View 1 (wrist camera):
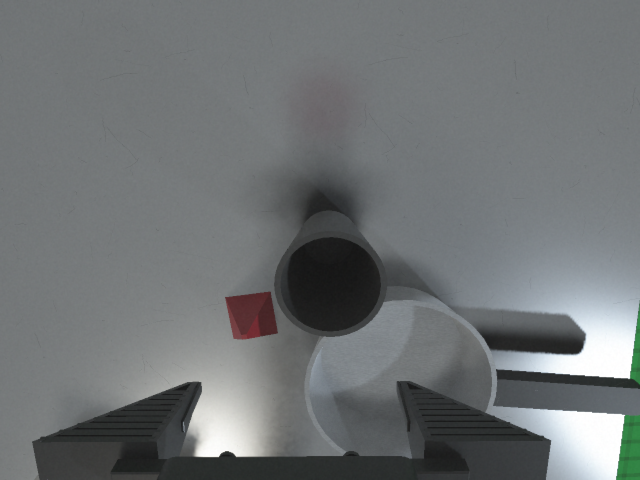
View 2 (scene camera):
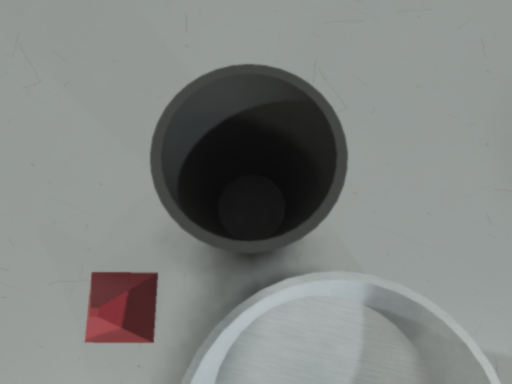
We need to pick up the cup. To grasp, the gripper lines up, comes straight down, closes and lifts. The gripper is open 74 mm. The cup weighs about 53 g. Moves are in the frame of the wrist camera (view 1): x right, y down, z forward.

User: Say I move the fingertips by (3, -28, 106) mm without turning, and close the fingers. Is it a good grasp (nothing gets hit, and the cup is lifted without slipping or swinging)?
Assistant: No.

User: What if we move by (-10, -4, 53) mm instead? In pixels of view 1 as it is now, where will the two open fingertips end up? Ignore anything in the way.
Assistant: (207, 344) and (358, 344)

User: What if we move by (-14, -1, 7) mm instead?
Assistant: (171, 378) and (358, 377)

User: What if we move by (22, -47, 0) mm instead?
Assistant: (258, 264) and (453, 263)

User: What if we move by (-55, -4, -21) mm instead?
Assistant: (23, 394) and (242, 393)

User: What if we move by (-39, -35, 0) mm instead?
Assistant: (100, 295) and (294, 294)

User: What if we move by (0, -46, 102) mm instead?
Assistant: (244, 255) and (368, 255)

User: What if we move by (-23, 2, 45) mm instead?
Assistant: (176, 362) and (332, 361)
